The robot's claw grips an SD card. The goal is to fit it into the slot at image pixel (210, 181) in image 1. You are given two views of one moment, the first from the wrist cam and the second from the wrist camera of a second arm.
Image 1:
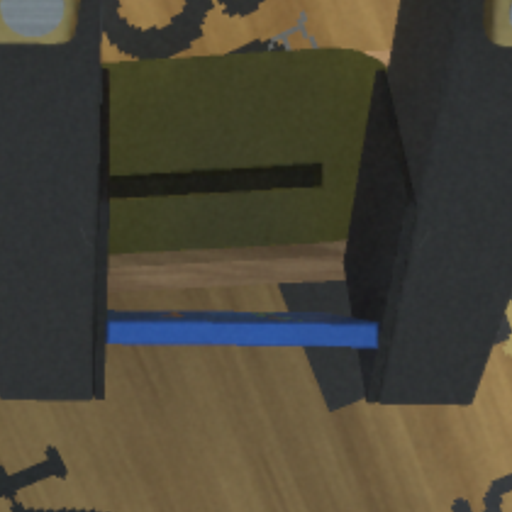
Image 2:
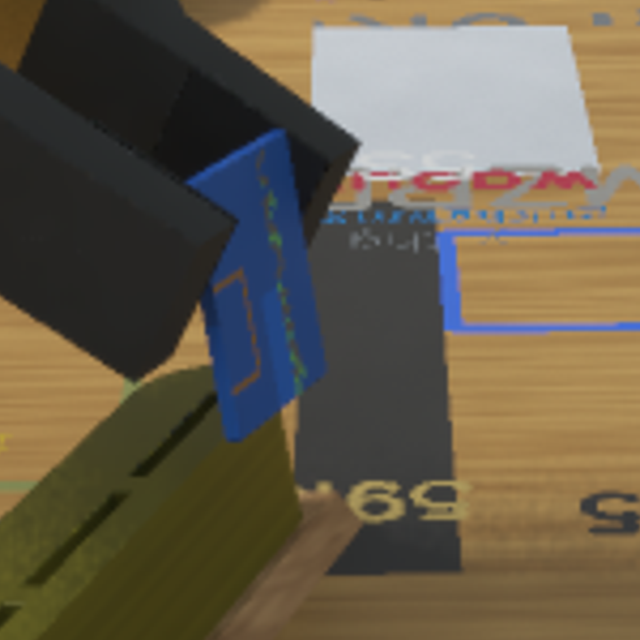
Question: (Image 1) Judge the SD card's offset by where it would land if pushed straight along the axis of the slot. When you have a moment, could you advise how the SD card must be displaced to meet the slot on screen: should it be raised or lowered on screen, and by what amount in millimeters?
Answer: Raised, 15 mm
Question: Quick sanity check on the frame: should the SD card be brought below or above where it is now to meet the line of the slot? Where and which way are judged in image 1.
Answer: Above
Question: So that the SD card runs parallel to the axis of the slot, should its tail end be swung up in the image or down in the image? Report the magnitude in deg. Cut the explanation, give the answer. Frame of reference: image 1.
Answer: 0°
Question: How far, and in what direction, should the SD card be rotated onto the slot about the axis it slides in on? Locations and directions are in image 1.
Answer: 4 degrees counterclockwise
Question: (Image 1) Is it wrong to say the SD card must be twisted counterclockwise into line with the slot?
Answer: No
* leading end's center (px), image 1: (212, 320)
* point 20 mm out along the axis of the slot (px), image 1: (212, 171)
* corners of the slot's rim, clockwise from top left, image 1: (98, 176), (322, 163), (323, 186), (99, 199)
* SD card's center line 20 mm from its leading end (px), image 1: (229, 328)
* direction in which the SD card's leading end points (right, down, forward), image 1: [0.02, -0.21, 0.98]
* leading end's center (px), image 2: (278, 406)
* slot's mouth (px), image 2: (178, 433)
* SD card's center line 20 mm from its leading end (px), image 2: (250, 252)
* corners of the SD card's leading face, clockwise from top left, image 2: (226, 442), (313, 373), (327, 373), (241, 442)
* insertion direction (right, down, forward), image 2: [0.16, 0.90, 0.40]
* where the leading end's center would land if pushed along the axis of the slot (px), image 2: (283, 432)
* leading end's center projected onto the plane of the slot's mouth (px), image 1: (212, 319)
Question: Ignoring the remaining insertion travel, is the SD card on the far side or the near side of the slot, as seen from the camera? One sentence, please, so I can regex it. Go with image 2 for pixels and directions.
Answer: It is on the near side.
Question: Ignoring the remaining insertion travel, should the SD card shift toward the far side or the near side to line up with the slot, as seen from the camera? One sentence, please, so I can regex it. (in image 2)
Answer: It should shift toward the far side.
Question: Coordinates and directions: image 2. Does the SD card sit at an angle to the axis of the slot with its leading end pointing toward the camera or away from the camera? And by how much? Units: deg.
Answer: 4° toward
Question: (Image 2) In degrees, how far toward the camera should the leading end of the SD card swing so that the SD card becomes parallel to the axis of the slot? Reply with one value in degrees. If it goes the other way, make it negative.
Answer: -4
